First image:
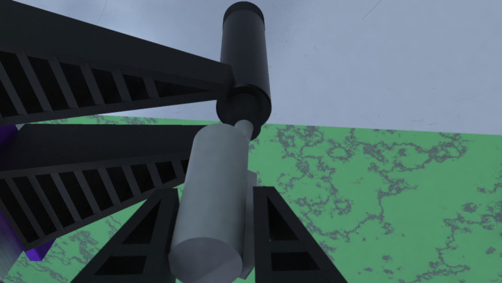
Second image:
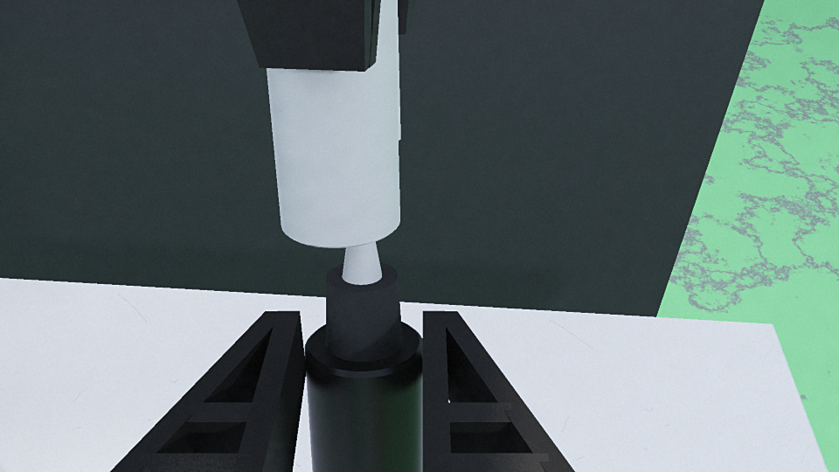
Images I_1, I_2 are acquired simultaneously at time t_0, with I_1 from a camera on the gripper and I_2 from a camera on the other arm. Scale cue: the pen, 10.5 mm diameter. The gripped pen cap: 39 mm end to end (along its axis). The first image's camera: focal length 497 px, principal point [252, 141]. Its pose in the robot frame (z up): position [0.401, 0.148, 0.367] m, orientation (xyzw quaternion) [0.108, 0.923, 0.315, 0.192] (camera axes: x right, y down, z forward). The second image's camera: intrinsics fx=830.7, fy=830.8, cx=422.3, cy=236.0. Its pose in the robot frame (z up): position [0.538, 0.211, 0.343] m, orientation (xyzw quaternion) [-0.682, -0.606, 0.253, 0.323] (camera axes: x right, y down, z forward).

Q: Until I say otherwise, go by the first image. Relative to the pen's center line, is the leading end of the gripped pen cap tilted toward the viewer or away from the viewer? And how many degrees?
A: 0 degrees

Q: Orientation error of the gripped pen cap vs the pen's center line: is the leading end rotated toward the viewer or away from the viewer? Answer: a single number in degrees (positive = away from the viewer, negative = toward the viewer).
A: 0

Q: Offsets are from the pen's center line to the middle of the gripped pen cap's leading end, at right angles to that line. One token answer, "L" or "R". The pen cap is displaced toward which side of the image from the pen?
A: L

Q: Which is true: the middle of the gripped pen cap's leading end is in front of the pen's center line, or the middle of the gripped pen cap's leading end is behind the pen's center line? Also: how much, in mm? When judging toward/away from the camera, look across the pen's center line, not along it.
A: In front, 0.5 mm

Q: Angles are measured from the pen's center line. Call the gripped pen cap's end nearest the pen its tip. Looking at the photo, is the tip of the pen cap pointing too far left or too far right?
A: It's pointing too far right.

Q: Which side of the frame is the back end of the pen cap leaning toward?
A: Left

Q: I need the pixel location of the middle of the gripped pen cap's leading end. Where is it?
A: [220, 146]

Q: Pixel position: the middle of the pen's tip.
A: [243, 141]

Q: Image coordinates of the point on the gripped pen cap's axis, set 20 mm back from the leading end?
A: [214, 197]

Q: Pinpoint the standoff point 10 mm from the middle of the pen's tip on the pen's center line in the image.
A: [243, 164]

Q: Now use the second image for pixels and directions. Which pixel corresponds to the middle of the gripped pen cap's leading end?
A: [341, 223]

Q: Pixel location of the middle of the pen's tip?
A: [360, 229]

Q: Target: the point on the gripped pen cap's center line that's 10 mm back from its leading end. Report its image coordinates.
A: [336, 144]

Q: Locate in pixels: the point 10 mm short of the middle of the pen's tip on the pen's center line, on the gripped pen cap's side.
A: [358, 154]

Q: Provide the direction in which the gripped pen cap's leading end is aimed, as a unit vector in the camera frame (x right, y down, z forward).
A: [0.01, 0.90, 0.43]

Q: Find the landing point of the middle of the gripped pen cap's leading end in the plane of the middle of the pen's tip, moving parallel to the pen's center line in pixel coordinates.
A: [342, 247]

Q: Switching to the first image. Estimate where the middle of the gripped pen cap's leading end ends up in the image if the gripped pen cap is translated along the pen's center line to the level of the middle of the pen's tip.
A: [221, 139]
